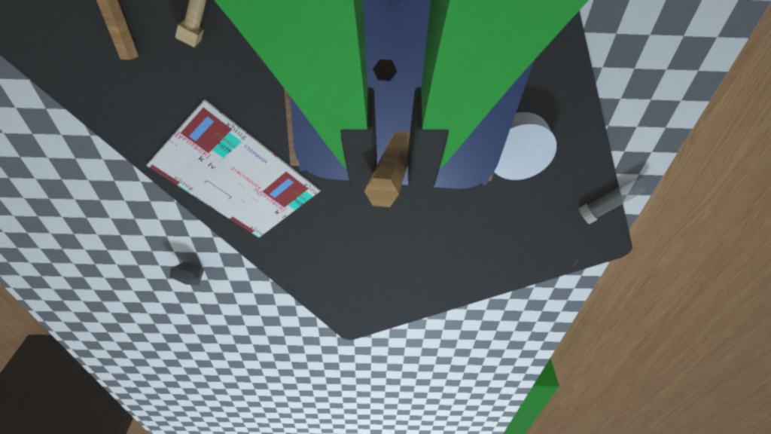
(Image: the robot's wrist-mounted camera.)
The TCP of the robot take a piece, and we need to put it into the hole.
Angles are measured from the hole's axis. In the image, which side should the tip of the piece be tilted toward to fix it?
Left
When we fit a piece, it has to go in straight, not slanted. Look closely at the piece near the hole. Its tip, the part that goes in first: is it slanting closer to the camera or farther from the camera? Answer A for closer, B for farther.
B
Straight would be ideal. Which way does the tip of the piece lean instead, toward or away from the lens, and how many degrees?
Away from the lens, 15°
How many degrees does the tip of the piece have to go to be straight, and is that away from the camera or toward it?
15°, toward the camera
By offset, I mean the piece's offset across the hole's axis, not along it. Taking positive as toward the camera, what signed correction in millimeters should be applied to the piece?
+17 mm
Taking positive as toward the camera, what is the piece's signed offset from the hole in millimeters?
-17 mm
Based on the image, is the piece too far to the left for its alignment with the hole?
No
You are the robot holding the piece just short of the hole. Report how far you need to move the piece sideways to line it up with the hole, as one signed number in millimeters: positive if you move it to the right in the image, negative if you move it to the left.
-7 mm
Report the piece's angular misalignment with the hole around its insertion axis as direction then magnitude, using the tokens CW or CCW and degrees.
CCW 5
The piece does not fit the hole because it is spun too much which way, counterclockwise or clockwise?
counterclockwise
